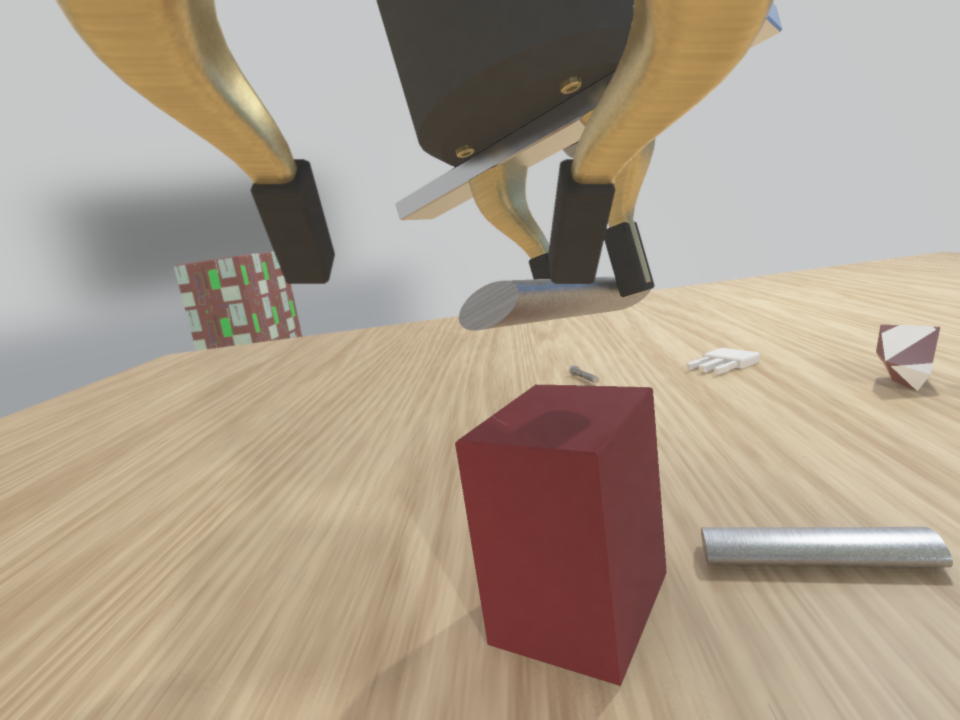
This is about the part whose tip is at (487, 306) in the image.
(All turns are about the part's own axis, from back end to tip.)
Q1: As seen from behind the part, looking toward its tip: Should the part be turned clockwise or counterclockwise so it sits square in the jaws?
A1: counterclockwise

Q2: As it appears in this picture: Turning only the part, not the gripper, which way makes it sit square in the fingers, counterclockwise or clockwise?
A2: clockwise

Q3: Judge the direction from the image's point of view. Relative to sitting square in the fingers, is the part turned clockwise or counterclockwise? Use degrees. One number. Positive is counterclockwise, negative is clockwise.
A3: 9
